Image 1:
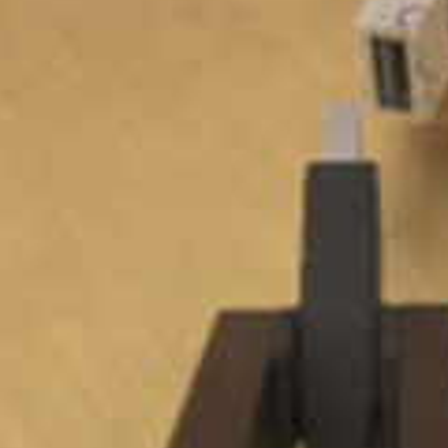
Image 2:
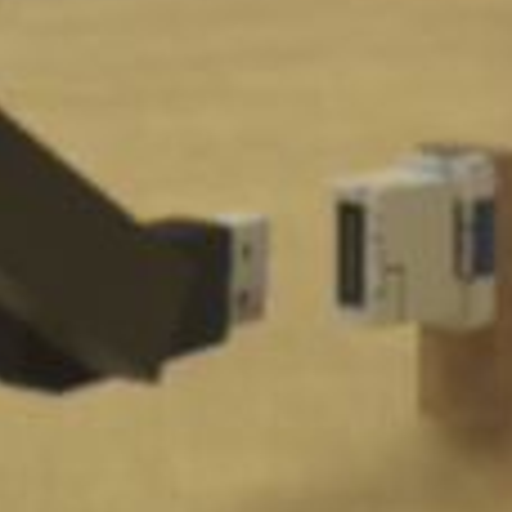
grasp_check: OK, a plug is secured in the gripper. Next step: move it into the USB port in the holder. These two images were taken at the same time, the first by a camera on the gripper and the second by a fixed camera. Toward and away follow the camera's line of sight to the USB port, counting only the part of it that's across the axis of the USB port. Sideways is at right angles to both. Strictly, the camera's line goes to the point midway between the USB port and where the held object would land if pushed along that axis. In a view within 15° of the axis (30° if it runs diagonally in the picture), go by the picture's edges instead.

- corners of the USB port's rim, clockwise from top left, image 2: [336, 198], [366, 204], [366, 311], [336, 305]
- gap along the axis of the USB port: 14 mm
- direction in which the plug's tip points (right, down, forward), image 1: [-0.03, -0.73, 0.69]
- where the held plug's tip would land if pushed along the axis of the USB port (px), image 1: [381, 69]
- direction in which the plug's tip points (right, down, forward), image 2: [0.53, -0.25, 0.81]
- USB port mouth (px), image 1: [391, 74]
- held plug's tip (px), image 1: [344, 137]
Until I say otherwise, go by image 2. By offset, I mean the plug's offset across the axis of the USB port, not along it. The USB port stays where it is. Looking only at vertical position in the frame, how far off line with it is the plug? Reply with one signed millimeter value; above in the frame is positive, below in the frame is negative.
+1 mm
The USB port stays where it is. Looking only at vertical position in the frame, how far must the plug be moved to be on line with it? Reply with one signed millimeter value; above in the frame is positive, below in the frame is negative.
-1 mm
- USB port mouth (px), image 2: [351, 255]
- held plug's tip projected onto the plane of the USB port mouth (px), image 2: [343, 249]
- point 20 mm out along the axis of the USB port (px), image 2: [220, 279]
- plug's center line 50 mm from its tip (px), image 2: [13, 331]
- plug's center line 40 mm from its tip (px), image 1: [341, 376]
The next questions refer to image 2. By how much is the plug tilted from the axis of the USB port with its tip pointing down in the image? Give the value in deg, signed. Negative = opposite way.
-3
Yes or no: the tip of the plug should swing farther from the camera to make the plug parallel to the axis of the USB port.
no
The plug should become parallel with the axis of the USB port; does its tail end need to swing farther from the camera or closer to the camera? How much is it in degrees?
farther, 20°
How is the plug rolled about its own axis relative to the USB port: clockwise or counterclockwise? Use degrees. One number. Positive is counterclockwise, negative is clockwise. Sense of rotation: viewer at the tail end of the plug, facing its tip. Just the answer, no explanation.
-3
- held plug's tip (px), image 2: [251, 265]
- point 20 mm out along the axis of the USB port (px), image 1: [339, 174]
